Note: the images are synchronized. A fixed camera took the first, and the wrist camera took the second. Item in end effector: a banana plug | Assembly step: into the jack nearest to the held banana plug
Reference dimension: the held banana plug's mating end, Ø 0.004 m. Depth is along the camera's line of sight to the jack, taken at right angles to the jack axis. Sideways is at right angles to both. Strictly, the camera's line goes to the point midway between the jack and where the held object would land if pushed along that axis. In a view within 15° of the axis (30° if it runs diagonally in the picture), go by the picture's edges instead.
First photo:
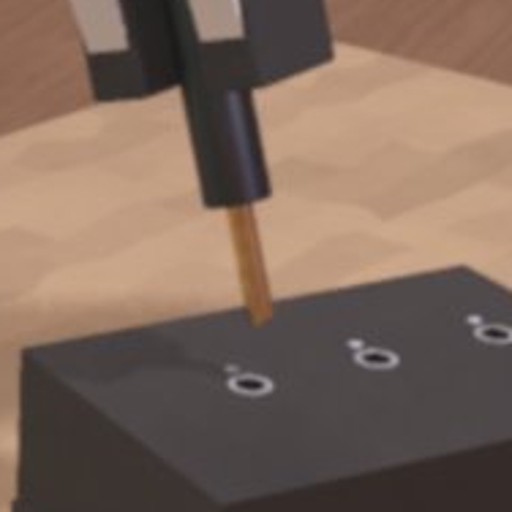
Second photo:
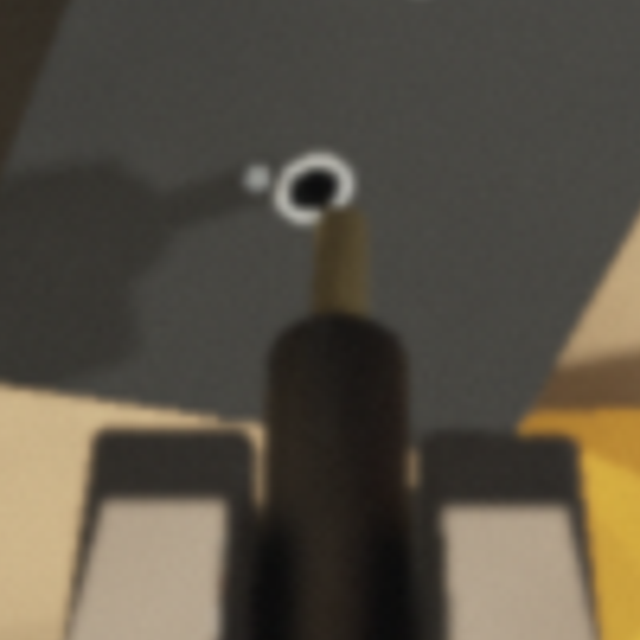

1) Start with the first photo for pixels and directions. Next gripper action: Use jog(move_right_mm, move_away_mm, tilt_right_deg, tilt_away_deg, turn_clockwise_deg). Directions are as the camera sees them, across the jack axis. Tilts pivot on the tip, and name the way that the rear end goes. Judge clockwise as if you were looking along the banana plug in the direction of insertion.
jog(-1.2, -2.5, 14, -9, 0)
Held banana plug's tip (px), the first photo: [262, 322]
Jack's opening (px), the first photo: [250, 384]
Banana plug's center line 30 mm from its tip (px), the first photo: [221, 118]
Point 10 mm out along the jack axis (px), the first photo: [254, 320]
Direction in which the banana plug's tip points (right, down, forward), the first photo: [0.20, 0.98, 0.09]
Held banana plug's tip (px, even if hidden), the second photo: [340, 221]
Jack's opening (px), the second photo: [313, 188]
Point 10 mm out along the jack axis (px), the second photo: [349, 259]
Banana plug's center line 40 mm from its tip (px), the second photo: [333, 590]
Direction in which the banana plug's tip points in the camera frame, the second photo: [0.00, -0.73, 0.68]
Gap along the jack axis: 9 mm
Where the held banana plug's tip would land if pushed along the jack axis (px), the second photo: [309, 160]
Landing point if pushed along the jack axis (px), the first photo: [259, 378]
